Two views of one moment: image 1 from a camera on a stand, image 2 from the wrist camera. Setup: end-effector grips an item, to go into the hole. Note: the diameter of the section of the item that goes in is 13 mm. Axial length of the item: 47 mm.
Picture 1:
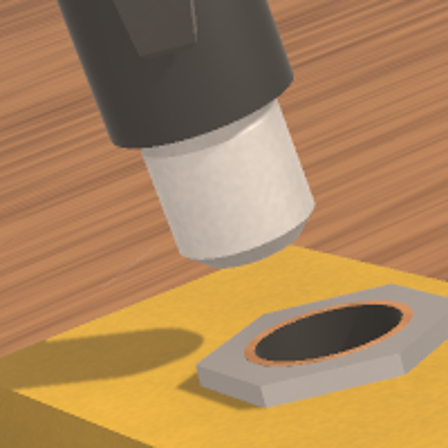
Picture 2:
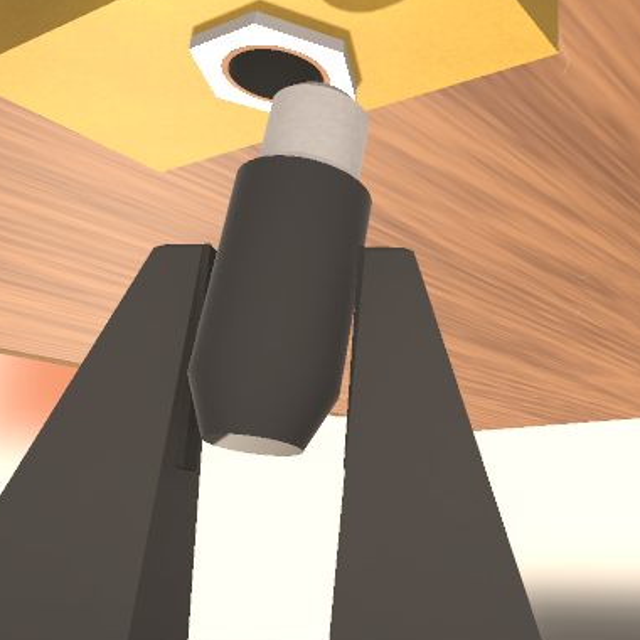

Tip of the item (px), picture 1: x=253, y=245
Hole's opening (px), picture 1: x=328, y=332
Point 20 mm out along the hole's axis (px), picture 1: x=274, y=119
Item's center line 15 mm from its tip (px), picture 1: x=198, y=96
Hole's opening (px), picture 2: x=276, y=76
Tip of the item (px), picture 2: x=323, y=103
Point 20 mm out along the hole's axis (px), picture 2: x=263, y=203
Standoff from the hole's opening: 7 mm
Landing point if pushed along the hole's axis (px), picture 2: x=327, y=57
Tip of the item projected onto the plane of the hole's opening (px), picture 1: x=273, y=319

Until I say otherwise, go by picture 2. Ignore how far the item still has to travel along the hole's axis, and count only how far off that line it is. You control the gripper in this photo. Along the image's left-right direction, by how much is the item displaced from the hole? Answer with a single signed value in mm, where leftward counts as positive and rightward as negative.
-7 mm

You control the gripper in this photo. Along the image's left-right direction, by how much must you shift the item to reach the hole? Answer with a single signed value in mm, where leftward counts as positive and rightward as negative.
+7 mm

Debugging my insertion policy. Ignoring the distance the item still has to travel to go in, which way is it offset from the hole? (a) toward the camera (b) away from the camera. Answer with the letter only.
a

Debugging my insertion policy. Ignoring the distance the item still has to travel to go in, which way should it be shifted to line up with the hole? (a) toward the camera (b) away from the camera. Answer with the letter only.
b

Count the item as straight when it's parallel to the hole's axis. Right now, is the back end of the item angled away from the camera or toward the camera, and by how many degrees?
Toward the camera, 4 degrees

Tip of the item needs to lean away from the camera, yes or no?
No

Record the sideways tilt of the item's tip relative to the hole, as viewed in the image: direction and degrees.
Right, 6°

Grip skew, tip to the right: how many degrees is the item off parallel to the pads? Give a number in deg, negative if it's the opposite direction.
4
